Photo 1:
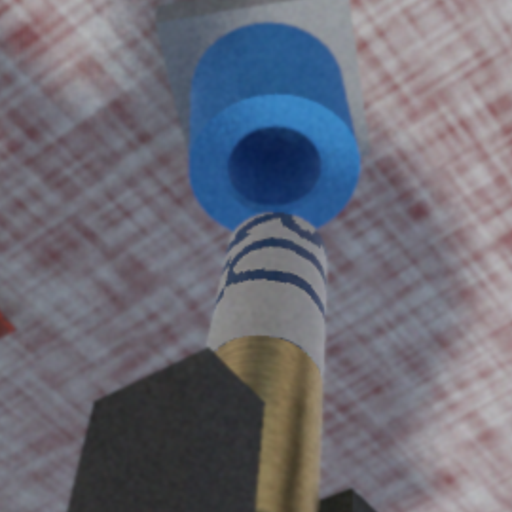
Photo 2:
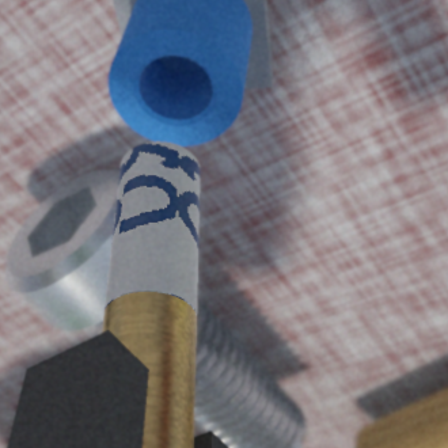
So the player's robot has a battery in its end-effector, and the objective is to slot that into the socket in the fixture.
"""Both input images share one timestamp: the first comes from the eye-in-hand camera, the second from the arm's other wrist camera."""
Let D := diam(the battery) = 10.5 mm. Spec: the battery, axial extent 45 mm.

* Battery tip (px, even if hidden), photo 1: x=277, y=255
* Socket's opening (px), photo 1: x=275, y=170
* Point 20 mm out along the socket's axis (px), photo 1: x=284, y=275
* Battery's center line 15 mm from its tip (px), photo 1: x=267, y=334
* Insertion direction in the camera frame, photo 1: [-0.10, -0.55, 0.83]
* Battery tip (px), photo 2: x=160, y=167
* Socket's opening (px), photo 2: x=175, y=91
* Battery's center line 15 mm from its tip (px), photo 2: x=154, y=259
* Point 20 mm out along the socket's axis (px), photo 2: x=152, y=176
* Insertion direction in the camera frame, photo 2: [0.12, -0.66, 0.74]
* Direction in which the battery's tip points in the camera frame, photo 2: [0.01, -0.77, 0.64]
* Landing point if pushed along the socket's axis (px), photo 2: x=179, y=94
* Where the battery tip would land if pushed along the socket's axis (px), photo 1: x=269, y=166
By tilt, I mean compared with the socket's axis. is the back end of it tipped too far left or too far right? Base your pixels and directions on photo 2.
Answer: right
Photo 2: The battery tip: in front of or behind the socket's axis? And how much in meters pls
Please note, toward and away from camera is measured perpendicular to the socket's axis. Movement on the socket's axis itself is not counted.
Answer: 0.0004 m behind
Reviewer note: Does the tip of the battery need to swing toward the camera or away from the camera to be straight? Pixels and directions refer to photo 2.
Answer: The tip needs to swing 7° away from the camera.
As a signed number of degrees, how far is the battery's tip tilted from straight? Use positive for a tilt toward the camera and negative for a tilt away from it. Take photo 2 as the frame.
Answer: +7°
